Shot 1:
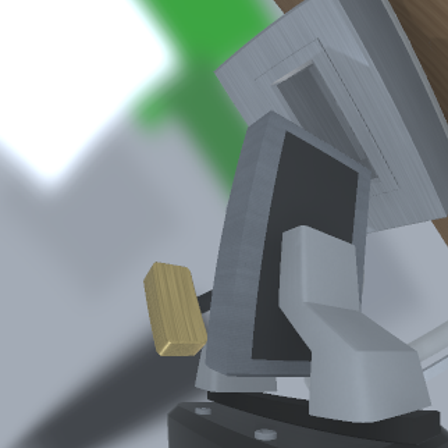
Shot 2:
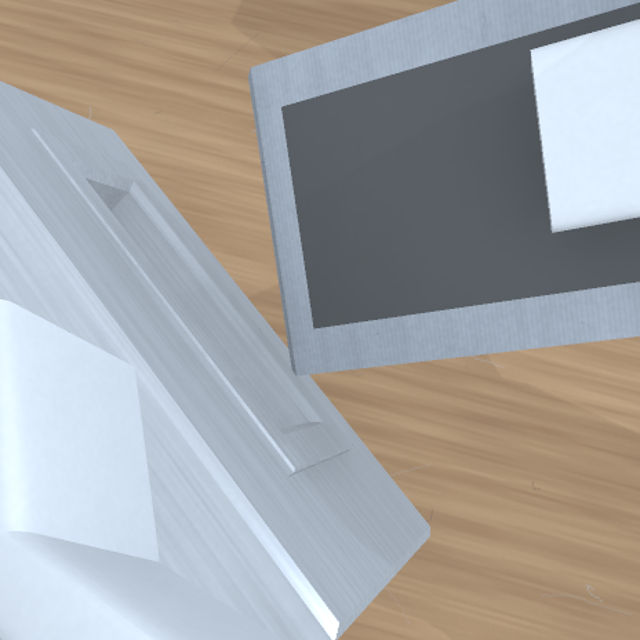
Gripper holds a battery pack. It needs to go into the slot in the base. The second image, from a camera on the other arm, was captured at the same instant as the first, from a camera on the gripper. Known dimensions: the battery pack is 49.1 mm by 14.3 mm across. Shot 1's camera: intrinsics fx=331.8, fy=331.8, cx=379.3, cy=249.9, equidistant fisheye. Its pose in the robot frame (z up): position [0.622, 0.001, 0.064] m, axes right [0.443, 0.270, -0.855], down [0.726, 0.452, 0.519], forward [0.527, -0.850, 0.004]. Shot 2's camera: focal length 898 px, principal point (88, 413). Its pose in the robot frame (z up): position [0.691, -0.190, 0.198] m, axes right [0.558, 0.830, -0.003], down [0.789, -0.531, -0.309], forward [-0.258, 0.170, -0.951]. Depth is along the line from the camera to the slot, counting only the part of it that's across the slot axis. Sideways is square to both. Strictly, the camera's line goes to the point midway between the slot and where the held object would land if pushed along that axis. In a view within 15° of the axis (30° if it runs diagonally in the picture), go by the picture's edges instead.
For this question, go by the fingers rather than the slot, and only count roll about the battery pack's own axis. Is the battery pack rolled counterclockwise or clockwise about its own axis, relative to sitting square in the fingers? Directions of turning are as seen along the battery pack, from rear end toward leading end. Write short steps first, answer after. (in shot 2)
Across its leading end, its midline runs from (262, 82) to (304, 364)
Square in the fingers, that would run from (264, 82) to (302, 365)
So it's rolled about 2° counterclockwise
Answer: counterclockwise

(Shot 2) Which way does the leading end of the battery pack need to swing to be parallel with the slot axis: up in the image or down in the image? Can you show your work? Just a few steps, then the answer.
Leading end at (283, 225)
30 mm back along its center line: (475, 184)
If it were straight, that would be at (432, 87)
The difference has a component of 98.4 px down in the image
At about 6.64 px/mm, that's 98.4 / 6.64 = 14.8 mm
Its rear end leans asin(14.8 / 30) = 30° that way, so its leading end points up in the image
Answer: down

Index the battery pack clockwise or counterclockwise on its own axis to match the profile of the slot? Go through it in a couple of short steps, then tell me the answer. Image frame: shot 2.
Across its leading end, its midline runs from (262, 82) to (304, 364)
Matched to the slot, that would run from (267, 84) to (300, 365)
So it's rolled about 5° counterclockwise
Answer: clockwise

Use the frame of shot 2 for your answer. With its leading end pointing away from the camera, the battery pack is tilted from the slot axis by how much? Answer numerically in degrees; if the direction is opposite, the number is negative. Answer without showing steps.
14

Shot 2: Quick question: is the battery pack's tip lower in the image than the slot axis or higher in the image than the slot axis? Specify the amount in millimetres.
1.2 mm lower

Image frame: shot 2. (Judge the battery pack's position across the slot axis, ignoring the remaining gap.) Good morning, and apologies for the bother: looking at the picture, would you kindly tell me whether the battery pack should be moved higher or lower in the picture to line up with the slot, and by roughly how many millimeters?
Higher, by 1.2 mm

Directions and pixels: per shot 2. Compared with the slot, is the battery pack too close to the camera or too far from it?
Too far

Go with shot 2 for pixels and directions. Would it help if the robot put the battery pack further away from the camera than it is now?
No
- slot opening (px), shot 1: (325, 132)
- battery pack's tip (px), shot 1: (313, 147)
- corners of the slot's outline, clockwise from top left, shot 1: (274, 86), (310, 64), (376, 179), (338, 191)
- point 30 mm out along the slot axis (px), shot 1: (289, 167)
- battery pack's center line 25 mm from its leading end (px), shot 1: (303, 210)
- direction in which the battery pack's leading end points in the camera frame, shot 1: [0.06, -0.96, 0.26]
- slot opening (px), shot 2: (199, 293)
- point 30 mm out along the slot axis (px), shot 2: (337, 165)
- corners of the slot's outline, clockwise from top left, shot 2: (80, 167), (134, 185), (316, 416), (280, 425)
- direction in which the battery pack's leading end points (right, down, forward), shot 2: [-0.83, 0.09, 0.55]
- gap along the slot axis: 17.3 mm
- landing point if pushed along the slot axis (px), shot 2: (208, 294)
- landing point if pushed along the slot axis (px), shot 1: (332, 129)

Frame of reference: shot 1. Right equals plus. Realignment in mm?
-1.2 mm
